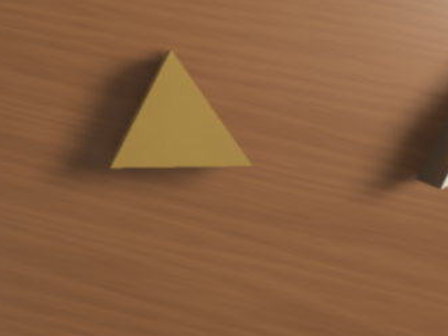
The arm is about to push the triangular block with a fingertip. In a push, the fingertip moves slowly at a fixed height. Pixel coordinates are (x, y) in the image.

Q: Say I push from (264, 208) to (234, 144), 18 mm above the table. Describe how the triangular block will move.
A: It slides, and turns counterclockwise by about 25° (seen from above).
